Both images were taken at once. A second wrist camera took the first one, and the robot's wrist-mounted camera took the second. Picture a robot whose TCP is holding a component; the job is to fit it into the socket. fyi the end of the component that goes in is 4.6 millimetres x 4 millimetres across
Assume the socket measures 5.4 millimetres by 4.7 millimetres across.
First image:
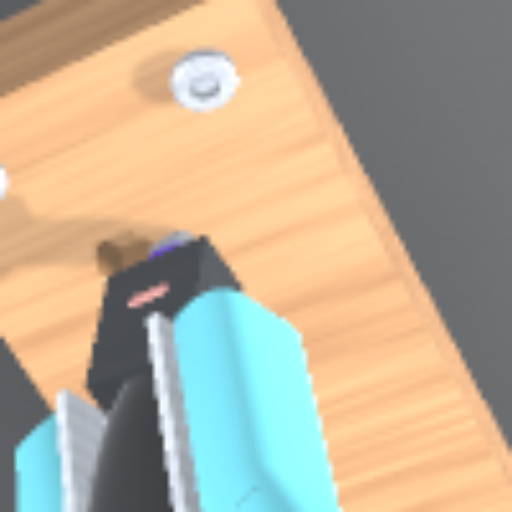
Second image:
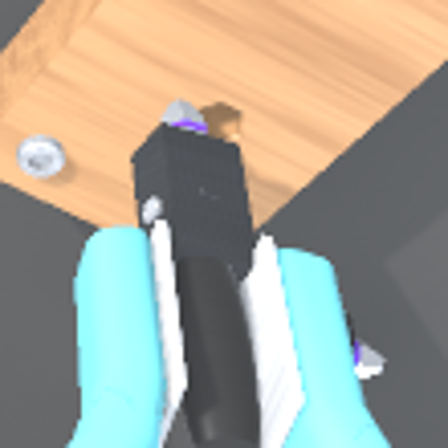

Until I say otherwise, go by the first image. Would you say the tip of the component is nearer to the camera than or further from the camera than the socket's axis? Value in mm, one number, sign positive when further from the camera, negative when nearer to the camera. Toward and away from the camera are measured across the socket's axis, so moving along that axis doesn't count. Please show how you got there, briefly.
The first image: tip at [181, 240], socket at [127, 260]
The second image: tip at [178, 106], socket at [216, 124]
Let g be the gap along the axis, d the offset away from the first image's camera, and s the offset to the right in the first image
s ≈ 4.2 mm
In the first image it looks -1.1 mm out along the axis: 0.59 g + 0.8 d - 0.02 s = -1.1
In the second image it looks -2.0 mm out along the axis: 0.67 g - 0.36 d - 0.65 s = -2.0
Solving: g = 0.3 mm, d = -1.5 mm
Answer: -1.5

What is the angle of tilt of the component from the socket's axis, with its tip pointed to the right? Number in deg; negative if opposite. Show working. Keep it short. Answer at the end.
Tip at [181, 240]
30 mm back along its center line: [139, 501]
If it were straight, that would be at [217, 509]
The difference has a component of 76.0 px to the left
At about 15.7 px/mm, that's 76.0 / 15.7 = 4.8 mm
Its back end leans asin(4.8 / 30) = 9° that way, so its tip points to the right
Answer: 9
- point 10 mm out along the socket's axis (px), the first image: [134, 339]
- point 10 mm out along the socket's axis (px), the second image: [223, 196]
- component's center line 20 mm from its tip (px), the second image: [203, 280]
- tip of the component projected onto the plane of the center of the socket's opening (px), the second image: [178, 104]
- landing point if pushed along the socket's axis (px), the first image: [181, 238]

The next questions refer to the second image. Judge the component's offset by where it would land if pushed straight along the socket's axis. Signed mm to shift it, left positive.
-3.4 mm

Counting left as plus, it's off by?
3.4 mm
